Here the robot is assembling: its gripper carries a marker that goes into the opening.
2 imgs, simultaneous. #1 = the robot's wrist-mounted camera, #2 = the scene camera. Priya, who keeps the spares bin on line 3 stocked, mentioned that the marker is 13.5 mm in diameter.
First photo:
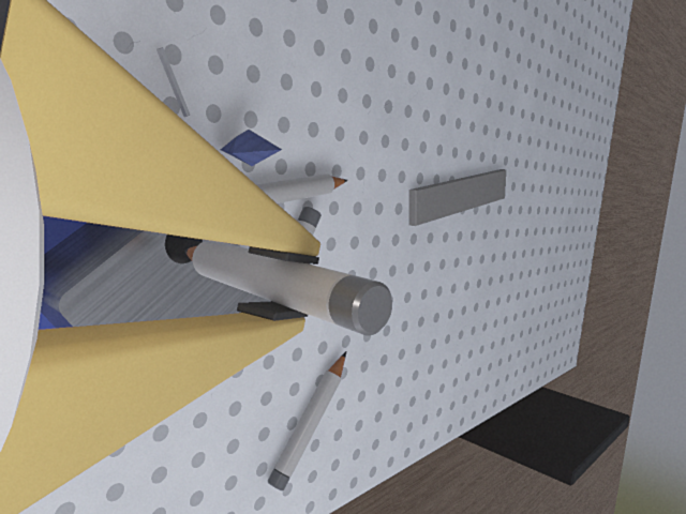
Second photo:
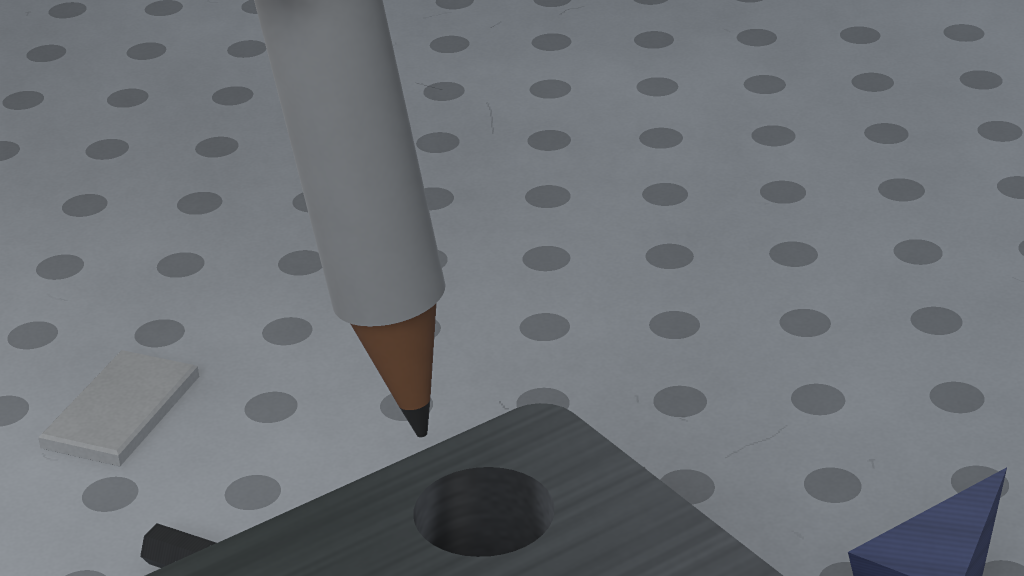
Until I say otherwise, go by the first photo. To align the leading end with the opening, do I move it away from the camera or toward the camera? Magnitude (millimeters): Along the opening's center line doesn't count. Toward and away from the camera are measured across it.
6.3 mm away
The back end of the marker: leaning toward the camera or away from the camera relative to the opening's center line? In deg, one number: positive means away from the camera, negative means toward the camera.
-8
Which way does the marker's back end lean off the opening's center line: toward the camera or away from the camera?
Toward
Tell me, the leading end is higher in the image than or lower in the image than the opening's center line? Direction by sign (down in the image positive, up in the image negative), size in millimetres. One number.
3.0
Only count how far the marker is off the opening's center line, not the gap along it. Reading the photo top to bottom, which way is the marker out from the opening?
Toward the bottom
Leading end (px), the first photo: [186, 251]
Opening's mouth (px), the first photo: [184, 242]
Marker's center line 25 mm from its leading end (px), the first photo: [216, 260]
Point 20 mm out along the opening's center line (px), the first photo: [212, 250]
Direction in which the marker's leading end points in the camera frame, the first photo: [-0.64, -0.14, 0.75]
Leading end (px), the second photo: [422, 434]
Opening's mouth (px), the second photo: [483, 510]
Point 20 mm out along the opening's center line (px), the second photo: [476, 380]
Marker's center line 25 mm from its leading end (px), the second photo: [380, 259]
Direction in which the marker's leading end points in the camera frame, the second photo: [0.17, 0.85, 0.50]
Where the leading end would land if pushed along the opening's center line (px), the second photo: [428, 516]
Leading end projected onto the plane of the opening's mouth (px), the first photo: [169, 246]
